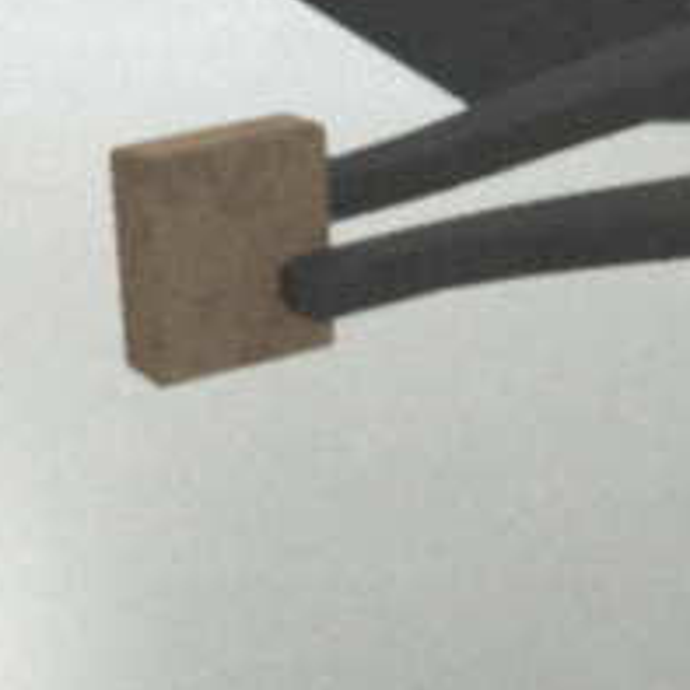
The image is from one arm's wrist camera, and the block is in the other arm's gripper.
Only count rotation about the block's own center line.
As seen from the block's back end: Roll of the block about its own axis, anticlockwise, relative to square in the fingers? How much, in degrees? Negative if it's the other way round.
-17
